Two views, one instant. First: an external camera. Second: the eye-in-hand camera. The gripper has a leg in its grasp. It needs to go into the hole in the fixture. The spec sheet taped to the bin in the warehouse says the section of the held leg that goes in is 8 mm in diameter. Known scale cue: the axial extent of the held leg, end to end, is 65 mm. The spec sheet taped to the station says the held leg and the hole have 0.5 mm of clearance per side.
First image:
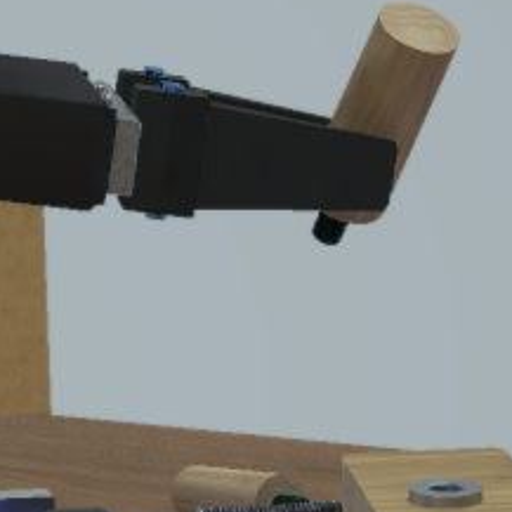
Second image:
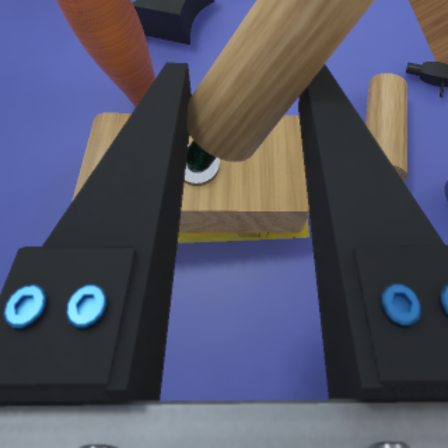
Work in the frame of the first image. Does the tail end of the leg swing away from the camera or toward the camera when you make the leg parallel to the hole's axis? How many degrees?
Away, 27°
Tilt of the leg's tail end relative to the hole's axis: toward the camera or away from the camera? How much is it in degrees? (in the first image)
Toward, 27°
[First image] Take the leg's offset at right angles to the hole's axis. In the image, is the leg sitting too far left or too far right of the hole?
Left
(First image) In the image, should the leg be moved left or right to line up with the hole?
Right
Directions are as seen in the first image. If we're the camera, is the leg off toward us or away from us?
toward us
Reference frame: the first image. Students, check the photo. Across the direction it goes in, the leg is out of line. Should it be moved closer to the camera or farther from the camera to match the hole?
Farther
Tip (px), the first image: (325, 235)
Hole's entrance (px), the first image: (445, 487)
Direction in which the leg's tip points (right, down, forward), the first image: [-0.24, 0.72, 0.66]
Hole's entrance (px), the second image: (197, 162)
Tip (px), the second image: (197, 159)
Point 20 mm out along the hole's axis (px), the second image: (195, 139)
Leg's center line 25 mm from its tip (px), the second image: (244, 95)
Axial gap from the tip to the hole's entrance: 68 mm
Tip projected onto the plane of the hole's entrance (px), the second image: (207, 238)
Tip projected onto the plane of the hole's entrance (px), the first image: (327, 497)
